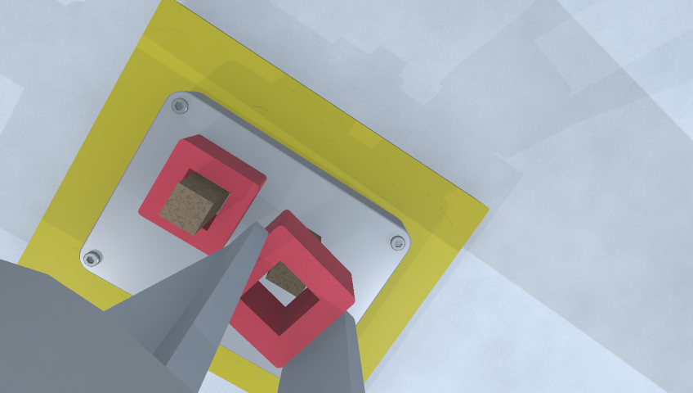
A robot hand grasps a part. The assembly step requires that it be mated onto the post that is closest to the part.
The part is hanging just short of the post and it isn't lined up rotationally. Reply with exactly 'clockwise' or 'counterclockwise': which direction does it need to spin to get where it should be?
counterclockwise
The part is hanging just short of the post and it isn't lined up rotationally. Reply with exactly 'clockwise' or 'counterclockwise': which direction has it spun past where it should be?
clockwise
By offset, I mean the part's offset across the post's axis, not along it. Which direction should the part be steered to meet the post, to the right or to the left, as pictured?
It should be steered to the right.
